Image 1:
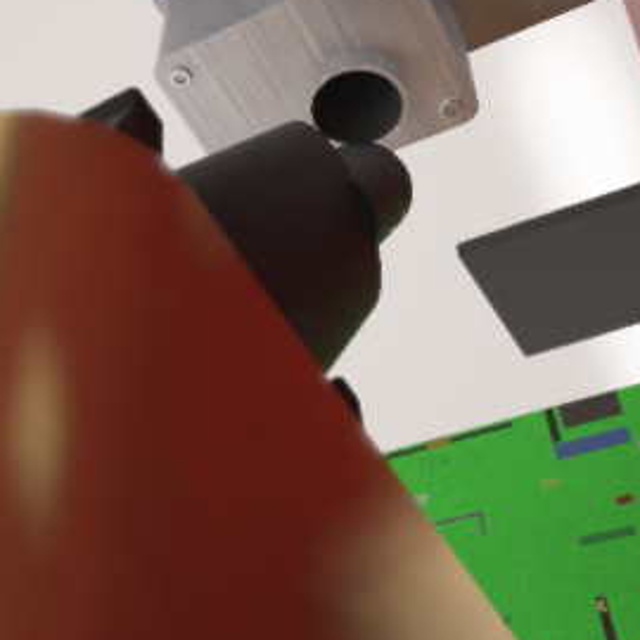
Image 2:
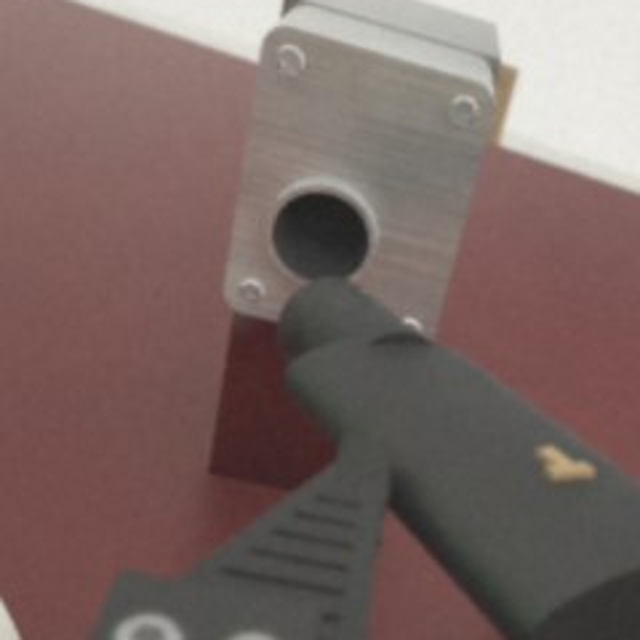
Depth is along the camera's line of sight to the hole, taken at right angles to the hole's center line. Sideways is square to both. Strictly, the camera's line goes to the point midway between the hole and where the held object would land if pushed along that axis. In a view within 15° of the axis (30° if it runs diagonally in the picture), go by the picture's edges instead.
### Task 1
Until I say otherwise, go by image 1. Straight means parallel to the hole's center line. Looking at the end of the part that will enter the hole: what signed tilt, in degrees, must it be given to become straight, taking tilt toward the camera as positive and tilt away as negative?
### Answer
27°
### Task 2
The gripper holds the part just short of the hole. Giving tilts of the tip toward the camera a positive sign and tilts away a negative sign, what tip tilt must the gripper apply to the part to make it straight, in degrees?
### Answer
+27°
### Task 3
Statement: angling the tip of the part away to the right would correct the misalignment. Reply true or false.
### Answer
false
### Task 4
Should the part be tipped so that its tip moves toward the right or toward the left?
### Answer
Its tip should move toward the left.
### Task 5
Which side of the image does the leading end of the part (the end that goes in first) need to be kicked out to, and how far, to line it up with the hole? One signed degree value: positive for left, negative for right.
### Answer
16°
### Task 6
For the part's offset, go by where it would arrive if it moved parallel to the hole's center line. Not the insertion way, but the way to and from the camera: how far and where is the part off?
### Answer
6 mm too close to the camera
